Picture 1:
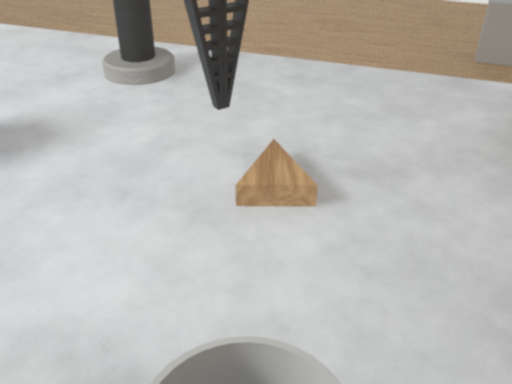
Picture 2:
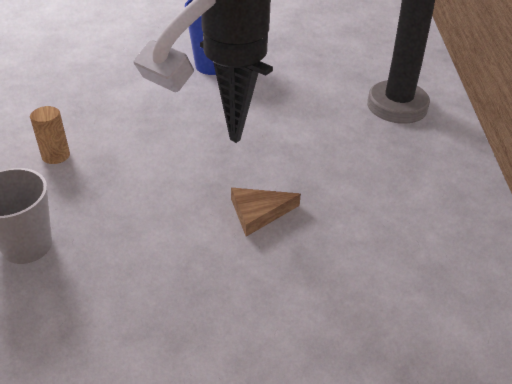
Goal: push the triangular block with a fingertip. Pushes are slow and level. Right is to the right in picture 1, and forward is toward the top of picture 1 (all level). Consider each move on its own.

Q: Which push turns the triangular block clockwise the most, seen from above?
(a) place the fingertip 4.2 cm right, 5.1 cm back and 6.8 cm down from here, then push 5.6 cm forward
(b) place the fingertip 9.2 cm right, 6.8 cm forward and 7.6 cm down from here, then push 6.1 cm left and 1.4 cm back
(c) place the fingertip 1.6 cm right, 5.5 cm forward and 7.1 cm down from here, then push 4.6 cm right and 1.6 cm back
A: (c)
